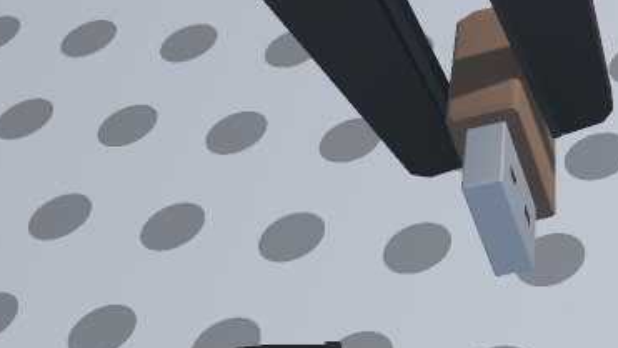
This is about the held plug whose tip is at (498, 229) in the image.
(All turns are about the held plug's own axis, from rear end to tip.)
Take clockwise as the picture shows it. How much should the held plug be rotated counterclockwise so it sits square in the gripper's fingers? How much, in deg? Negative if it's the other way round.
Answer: 6
